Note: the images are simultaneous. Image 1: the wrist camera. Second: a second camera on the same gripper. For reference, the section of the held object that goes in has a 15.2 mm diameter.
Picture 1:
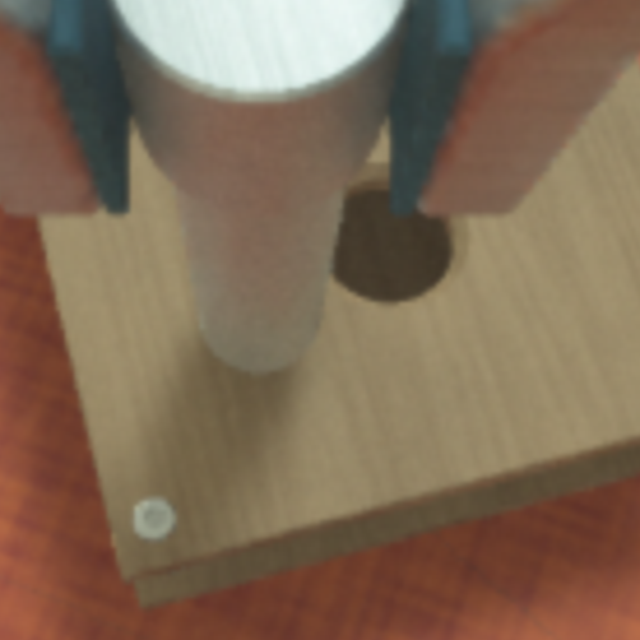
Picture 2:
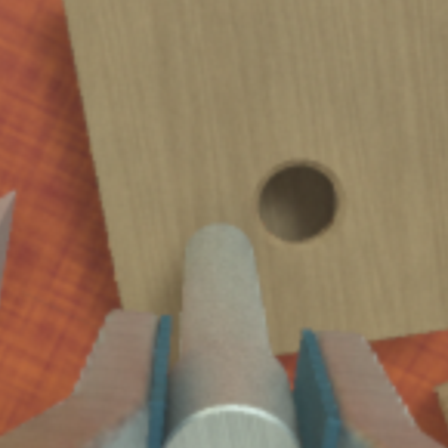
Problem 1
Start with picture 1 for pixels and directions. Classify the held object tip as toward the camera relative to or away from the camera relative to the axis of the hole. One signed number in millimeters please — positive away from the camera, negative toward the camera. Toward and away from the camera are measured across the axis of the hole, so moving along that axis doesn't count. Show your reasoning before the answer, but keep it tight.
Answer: Leading end at (259, 312), hole at (388, 234)
Gap along the axis ≈ 3.8 mm
Pushed straight in, it lands at (259, 323)
Its miss has a component of 104.0 px toward the camera
Scale that way ≈ 7.25 px/mm
Offset = 104.0 / 7.25 = 14.3 mm
Answer: -14.3

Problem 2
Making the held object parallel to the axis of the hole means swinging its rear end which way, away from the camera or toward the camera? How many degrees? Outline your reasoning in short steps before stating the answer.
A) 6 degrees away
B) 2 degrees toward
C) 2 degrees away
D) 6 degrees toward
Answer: If it were straight, the held object would be seen about 20° from end-on
It's seen about 14° from end-on
Its rear end leans 20 - 14 = 6° toward the camera, so its leading end points away from the camera
Answer: A

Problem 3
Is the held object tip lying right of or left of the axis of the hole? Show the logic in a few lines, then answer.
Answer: Leading end at (259, 312), hole at (388, 234)
Gap along the axis ≈ 3.8 mm
Pushed straight in, it lands at (259, 323)
Its miss has a component of 116.3 px left
Scale that way ≈ 7.83 px/mm
Offset = 116.3 / 7.83 = 14.9 mm
Answer: Left

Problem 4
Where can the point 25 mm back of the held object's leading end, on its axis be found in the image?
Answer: (259, 253)

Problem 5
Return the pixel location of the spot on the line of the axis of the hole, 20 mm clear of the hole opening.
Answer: (404, 163)

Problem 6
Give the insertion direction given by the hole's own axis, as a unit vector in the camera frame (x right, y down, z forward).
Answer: [0.00, 0.34, 0.94]

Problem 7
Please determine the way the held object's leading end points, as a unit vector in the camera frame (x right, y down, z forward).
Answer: [0.00, 0.24, 0.97]

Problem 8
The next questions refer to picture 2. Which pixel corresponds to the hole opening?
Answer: (299, 206)

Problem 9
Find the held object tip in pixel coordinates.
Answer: (219, 256)

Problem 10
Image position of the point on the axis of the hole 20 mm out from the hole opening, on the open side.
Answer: (311, 222)

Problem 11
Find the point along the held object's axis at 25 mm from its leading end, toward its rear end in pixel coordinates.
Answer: (221, 297)

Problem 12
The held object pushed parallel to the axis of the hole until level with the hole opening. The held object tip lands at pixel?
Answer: (218, 252)

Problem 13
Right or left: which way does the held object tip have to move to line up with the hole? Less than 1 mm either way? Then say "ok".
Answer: Right

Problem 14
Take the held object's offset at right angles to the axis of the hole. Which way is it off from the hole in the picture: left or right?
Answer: Left

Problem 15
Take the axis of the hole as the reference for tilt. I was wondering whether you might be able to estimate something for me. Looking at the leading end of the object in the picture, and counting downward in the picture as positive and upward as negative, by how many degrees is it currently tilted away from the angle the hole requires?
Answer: -6°

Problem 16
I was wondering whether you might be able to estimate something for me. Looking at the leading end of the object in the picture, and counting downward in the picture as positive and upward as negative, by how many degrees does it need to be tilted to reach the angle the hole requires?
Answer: +6°
